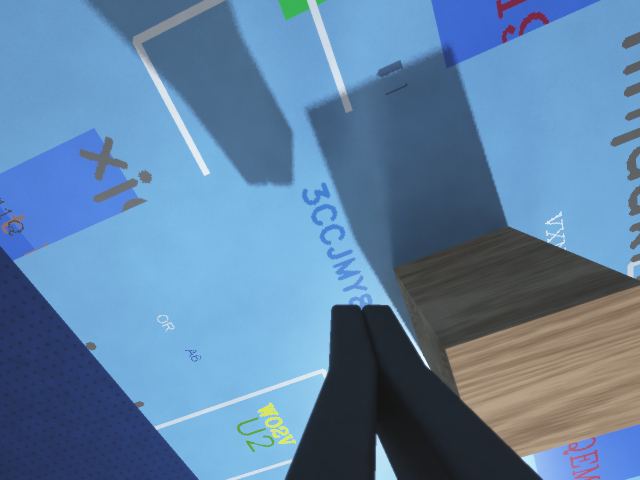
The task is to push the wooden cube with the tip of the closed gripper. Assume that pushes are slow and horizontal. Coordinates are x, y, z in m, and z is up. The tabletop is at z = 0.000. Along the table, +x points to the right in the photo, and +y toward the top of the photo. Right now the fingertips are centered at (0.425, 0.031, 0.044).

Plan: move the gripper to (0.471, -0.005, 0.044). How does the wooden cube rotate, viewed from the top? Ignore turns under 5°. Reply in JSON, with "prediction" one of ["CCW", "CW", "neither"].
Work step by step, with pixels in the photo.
The push goes from (359, 333) to (476, 411).
In the photo, it goes mostly right.
The center of mass is at (497, 331). Projected to the push's height, it's at (526, 360).
The push's line passes below the center of mass.
Pushing right, below the center of mass, turns it counterclockwise.
Answer: {"prediction": "CCW"}

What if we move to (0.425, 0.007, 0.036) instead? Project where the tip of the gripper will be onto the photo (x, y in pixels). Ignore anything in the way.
(352, 370)

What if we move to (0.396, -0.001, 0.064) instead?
(268, 465)
